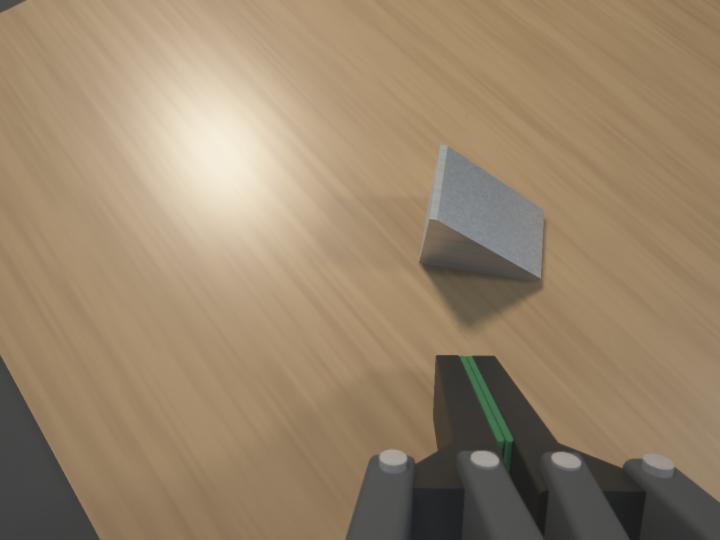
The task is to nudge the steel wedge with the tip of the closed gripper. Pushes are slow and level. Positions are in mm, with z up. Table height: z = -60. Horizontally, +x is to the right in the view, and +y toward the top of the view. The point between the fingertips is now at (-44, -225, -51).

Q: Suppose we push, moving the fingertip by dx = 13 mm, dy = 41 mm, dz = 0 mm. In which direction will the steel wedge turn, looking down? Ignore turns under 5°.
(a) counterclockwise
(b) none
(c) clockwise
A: a

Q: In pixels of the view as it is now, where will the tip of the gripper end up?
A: (497, 249)

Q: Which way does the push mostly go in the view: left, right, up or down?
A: up

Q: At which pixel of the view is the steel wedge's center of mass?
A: (471, 220)
